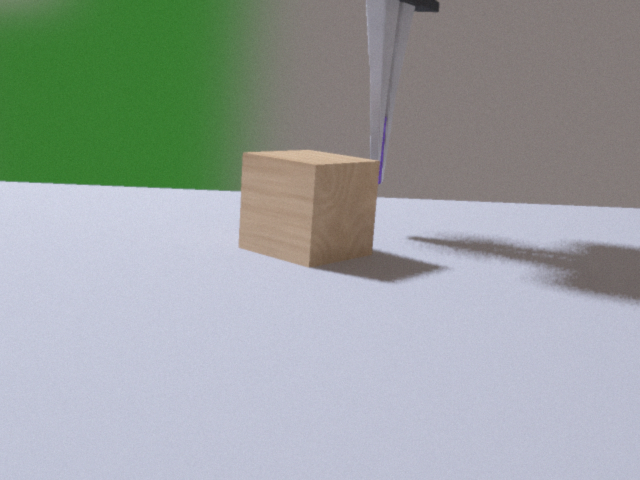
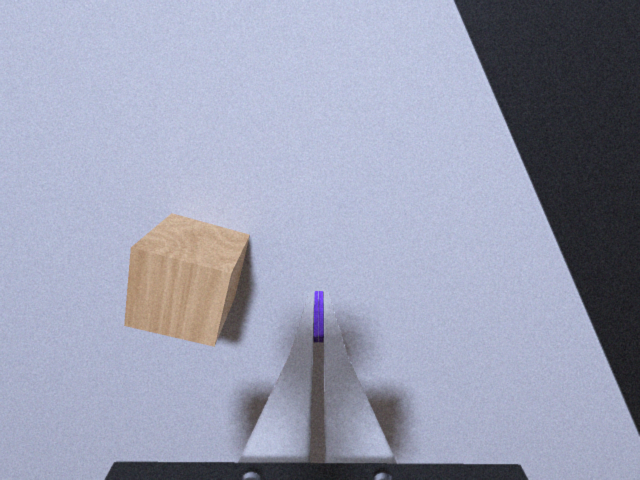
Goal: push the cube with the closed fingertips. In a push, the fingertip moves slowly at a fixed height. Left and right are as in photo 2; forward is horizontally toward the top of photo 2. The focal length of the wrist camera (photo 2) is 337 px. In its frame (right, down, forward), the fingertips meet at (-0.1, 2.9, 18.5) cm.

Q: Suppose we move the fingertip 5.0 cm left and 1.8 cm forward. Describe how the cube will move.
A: It slides, and turns counterclockwise by about 15° (seen from above).

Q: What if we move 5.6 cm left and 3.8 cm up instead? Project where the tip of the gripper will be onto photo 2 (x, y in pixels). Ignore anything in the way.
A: (192, 340)

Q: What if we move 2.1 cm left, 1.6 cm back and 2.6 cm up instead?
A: (277, 349)

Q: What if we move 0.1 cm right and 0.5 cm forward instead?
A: (319, 285)

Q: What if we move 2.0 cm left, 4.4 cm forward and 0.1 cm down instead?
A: (277, 218)

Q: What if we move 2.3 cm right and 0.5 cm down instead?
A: (360, 289)

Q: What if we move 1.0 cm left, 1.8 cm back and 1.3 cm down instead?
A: (302, 307)

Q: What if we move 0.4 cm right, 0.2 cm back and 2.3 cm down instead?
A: (326, 276)
